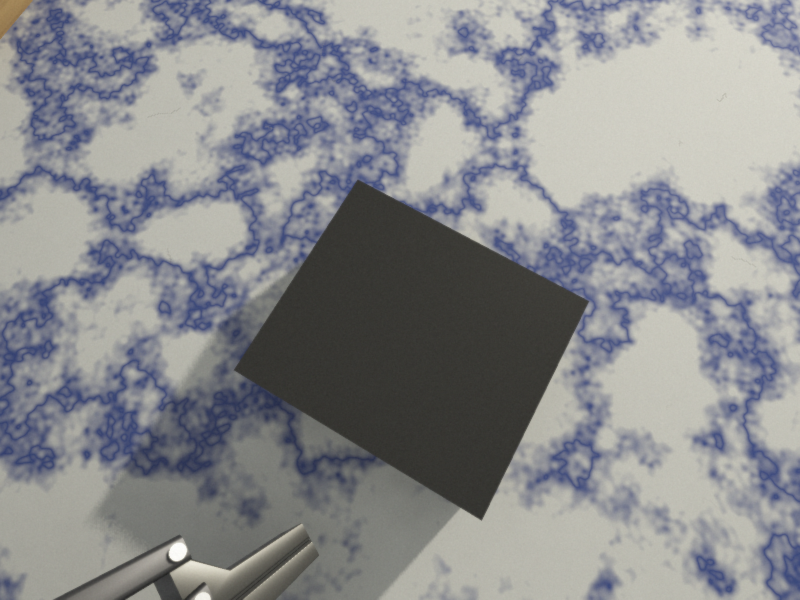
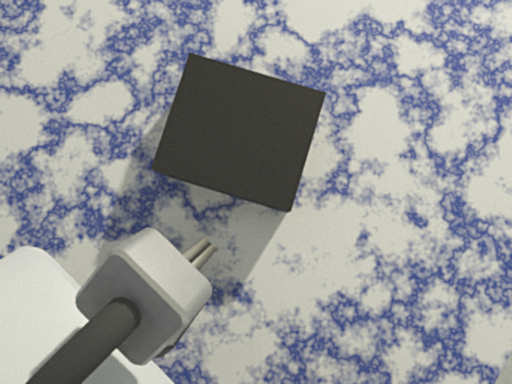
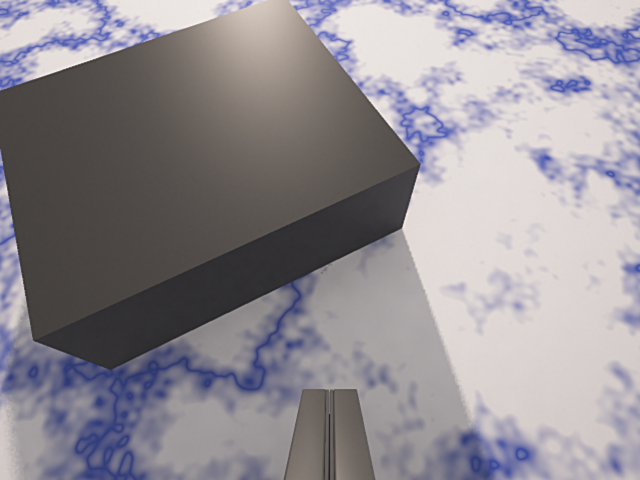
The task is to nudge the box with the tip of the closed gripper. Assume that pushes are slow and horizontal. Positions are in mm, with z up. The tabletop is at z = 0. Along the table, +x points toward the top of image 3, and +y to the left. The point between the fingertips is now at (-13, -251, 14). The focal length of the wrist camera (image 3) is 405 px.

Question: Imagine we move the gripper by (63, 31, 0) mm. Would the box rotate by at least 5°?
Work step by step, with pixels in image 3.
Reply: The push goes from (330, 423) to (224, 197).
In image 3, it goes mostly up.
The center of mass is at (205, 164). Projected to the push's height, it's at (207, 168).
The push's line passes through the center of mass.
Pushing up, through the center of mass, slides it with almost no turn.
Answer: No

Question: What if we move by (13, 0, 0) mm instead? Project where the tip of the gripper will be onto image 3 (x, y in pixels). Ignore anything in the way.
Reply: (329, 364)
